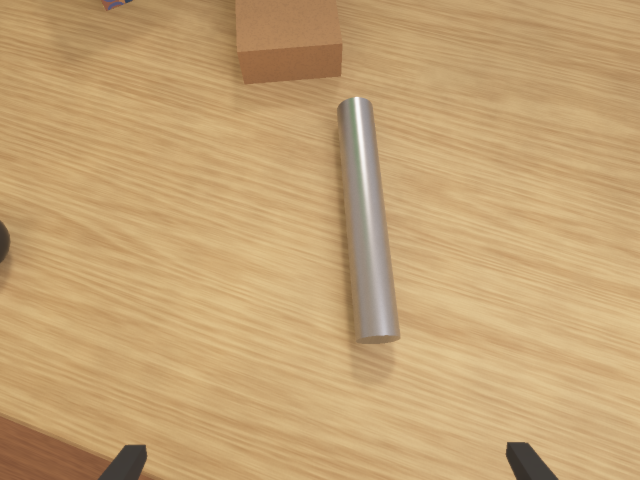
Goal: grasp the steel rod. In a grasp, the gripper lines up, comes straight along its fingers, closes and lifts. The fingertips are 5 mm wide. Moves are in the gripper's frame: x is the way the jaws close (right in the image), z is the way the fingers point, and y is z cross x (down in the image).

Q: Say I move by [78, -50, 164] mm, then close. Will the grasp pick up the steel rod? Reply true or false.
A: false

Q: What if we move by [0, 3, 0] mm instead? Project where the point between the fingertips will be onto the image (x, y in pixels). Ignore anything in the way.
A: [325, 458]

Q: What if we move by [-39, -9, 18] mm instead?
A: [202, 387]

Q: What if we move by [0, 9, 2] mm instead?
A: [326, 468]

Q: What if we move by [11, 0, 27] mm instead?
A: [357, 392]
